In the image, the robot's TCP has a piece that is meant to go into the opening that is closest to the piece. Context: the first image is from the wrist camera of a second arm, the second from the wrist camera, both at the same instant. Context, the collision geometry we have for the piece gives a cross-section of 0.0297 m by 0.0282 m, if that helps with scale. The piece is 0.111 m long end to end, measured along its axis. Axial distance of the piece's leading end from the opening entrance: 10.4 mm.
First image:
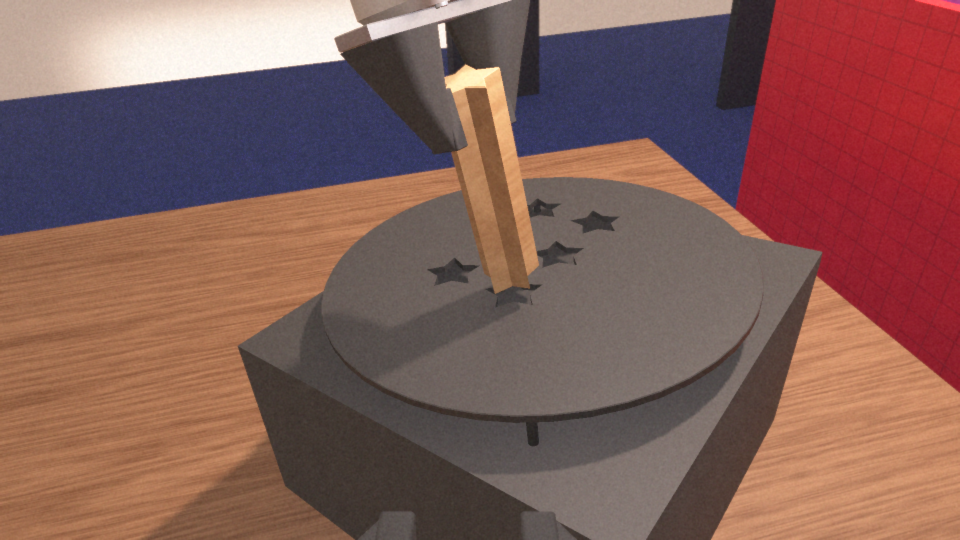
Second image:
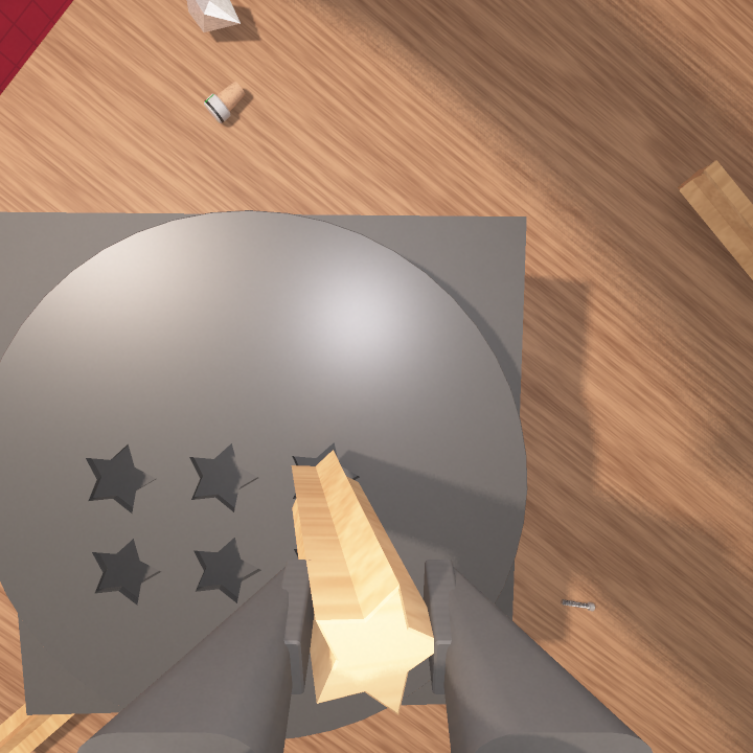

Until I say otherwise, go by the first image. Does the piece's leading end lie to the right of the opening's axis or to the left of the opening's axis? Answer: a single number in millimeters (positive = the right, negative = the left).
0.0
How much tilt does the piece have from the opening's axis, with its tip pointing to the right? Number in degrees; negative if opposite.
6
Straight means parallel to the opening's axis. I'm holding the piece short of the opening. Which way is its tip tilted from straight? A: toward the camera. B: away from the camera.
B
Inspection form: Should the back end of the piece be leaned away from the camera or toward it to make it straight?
The back end should be leaned 8° away from the camera.
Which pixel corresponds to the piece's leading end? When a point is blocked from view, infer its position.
(512, 276)
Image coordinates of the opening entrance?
(513, 292)
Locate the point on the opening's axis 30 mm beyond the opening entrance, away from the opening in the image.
(508, 243)
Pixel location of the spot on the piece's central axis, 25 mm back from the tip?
(503, 239)
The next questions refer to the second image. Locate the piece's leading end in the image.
(321, 484)
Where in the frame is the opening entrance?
(322, 477)
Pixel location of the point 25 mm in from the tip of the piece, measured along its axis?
(328, 505)
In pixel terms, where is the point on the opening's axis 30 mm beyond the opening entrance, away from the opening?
(317, 501)
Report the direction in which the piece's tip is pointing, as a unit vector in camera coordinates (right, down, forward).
[-0.21, -0.11, 0.97]
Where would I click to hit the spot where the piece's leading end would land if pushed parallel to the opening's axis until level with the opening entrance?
(323, 476)
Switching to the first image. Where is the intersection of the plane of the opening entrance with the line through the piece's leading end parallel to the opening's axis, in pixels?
(513, 292)
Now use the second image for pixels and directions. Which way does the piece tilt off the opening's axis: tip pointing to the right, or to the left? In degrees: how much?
Left, 10 deg
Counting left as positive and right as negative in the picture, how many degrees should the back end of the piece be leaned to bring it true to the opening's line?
10°
